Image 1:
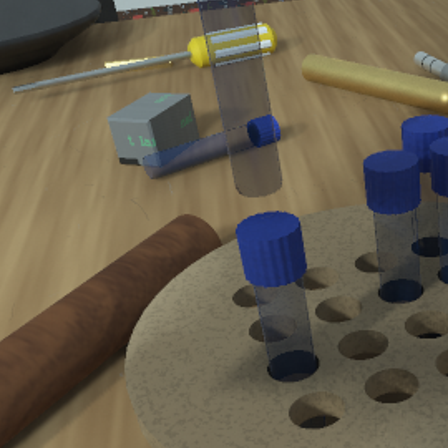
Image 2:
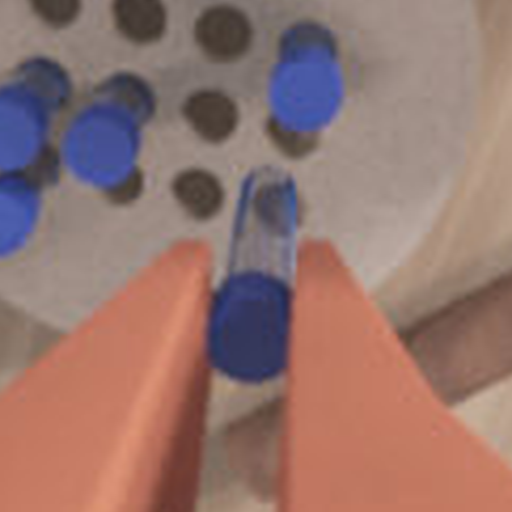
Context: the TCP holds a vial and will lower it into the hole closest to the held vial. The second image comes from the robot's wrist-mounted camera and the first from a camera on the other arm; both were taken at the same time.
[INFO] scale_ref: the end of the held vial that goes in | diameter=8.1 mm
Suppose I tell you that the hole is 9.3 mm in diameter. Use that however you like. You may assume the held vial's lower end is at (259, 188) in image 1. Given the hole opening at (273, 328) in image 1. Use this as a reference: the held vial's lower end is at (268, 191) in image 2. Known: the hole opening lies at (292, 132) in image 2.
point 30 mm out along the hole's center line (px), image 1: (244, 182)
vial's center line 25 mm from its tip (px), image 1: (232, 38)
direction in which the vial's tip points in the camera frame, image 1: [0.07, 0.82, 0.57]
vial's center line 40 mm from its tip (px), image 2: (255, 305)
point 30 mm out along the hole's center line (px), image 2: (287, 193)
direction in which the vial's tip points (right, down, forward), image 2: [0.00, -0.41, 0.91]
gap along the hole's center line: 28.1 mm
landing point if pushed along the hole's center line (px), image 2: (275, 134)
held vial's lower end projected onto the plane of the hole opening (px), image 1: (284, 322)
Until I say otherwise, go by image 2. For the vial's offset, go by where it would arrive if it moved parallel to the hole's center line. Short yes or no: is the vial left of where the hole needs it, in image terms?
Yes
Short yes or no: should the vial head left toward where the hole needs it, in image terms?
No
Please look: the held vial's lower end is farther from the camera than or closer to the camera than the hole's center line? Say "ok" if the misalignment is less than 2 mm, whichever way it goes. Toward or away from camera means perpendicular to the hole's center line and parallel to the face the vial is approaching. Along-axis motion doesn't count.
ok
